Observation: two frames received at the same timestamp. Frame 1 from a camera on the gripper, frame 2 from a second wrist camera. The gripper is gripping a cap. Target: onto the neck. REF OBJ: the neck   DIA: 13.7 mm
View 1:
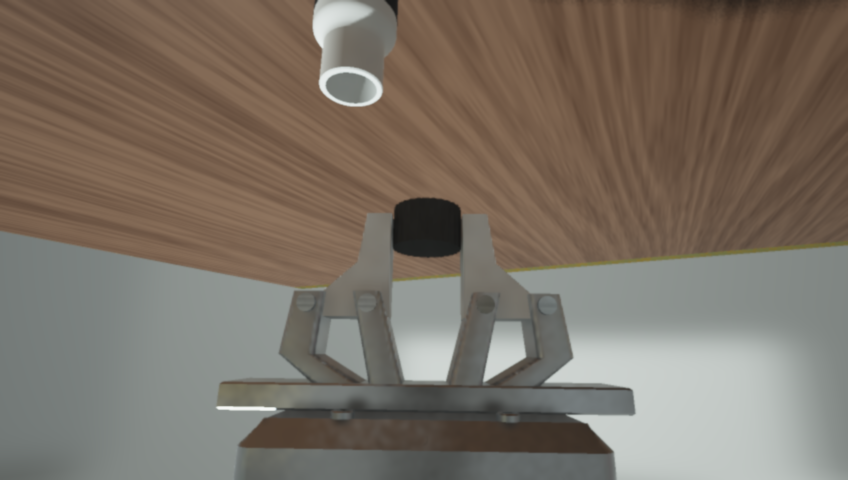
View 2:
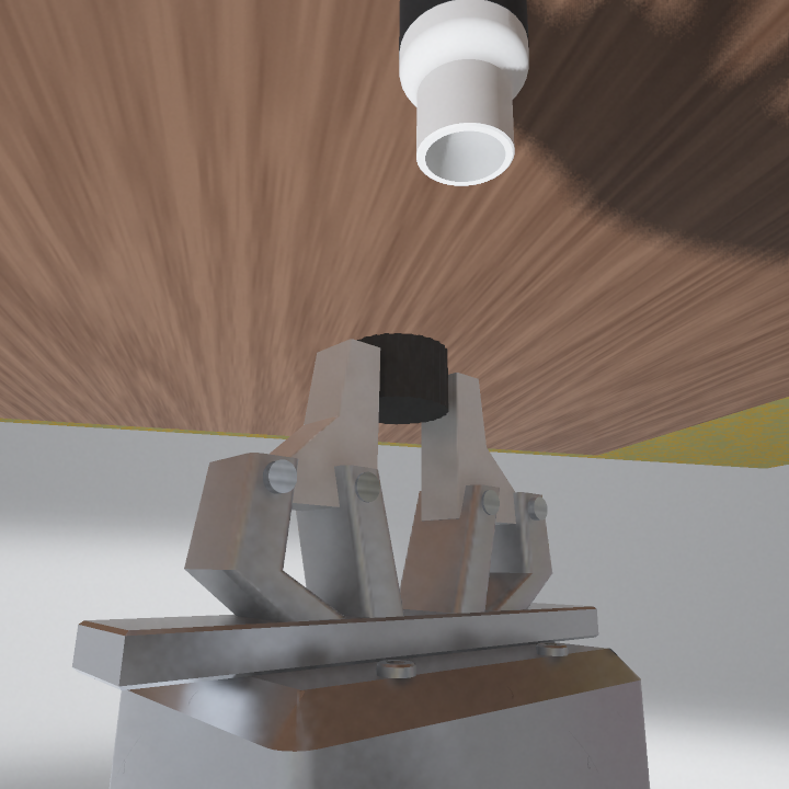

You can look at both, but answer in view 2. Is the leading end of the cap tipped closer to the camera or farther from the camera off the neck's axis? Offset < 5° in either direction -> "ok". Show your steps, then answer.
If it were straight, the cap would be seen about 70° from end-on
It's seen about 69° from end-on
Its tail end leans 70 - 69 = 1° closer to the camera, so its leading end points farther from the camera
Answer: ok

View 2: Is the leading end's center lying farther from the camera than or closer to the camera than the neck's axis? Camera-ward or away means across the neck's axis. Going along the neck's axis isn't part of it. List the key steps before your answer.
View 2: leading end at [397, 352], neck at [465, 158]
View 1: leading end at [427, 210], neck at [351, 88]
Let g be the gap along the axis, d the offset away from view 2's camera, and s the offset to the right in view 2
s ≈ -10.9 mm
In view 2 it looks 33.6 mm out along the axis: 0.8 g + 0.59 d + 0.04 s = 33.6
In view 1 it looks 23.6 mm across the axis (right is positive): 0.84 d + 0.55 s = 23.6
Solving: g = 16.6 mm, d = 35.2 mm
Answer: Farther

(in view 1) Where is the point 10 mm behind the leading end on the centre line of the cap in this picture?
[426, 243]

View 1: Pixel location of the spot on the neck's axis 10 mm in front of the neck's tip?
[348, 129]

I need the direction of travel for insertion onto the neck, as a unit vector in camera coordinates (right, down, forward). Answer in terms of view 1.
[0.01, -0.96, 0.27]

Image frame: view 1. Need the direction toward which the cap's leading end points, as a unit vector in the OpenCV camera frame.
[0.03, -0.96, 0.29]

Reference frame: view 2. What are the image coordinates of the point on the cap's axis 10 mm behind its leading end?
[396, 403]

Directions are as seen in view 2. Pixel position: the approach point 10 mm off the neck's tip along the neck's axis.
[466, 221]

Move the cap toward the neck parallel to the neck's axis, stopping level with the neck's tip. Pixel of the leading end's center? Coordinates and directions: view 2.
[398, 273]

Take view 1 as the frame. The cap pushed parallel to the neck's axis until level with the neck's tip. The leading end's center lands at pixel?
[428, 157]
